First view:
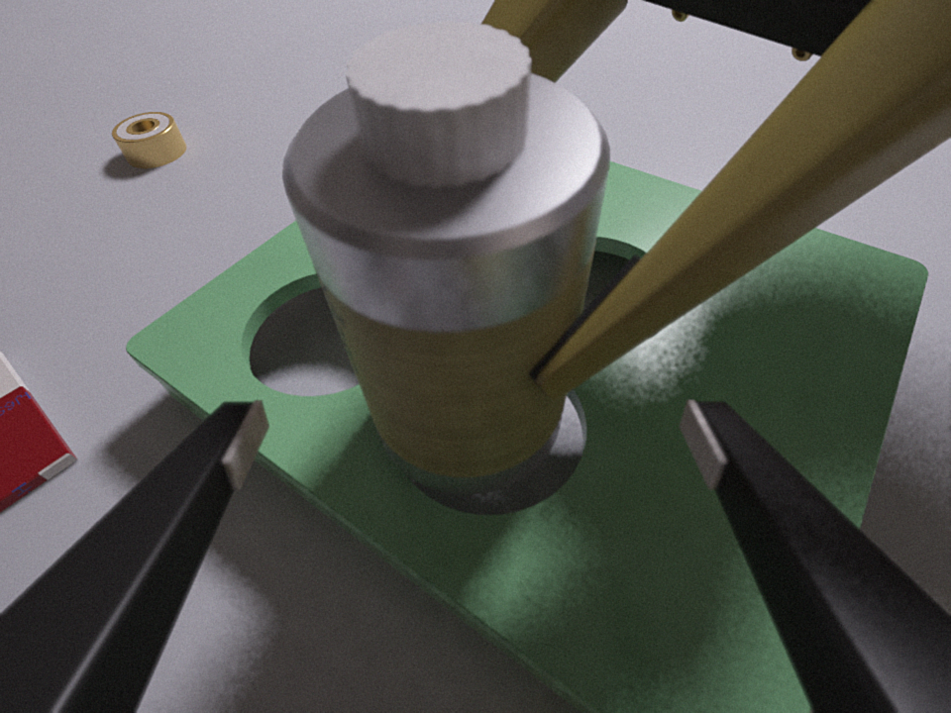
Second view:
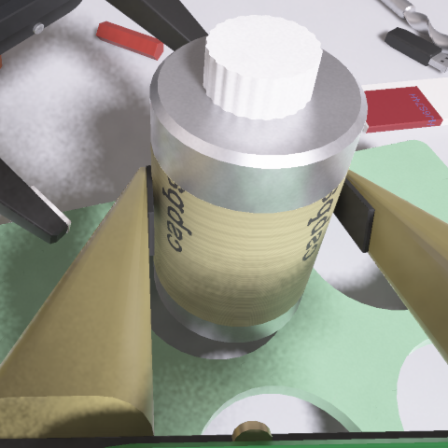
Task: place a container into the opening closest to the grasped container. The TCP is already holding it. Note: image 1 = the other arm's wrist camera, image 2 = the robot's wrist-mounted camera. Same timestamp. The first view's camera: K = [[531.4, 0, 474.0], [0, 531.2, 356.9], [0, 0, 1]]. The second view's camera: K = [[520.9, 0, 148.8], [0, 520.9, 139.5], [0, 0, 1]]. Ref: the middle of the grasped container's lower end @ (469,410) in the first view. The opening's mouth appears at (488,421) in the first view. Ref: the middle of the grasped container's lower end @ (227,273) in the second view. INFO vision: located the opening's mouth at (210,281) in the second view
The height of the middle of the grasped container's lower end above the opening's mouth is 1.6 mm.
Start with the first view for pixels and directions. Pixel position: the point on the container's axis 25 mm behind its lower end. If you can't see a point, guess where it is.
(465,361)

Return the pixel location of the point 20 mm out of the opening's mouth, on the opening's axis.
(487,383)

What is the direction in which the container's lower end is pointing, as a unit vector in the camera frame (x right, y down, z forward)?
[0.04, 0.59, 0.81]

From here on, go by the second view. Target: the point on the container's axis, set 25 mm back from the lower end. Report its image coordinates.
(233,234)

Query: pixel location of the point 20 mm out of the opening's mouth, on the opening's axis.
(215,252)

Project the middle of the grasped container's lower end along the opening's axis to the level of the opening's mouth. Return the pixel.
(226,275)

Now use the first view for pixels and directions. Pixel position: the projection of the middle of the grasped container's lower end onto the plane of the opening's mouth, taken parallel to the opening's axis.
(469,412)

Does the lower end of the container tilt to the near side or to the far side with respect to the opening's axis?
Far side

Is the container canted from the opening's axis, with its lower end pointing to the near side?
No

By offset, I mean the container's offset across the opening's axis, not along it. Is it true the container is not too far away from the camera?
No

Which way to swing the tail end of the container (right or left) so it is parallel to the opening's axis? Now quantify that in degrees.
0 deg
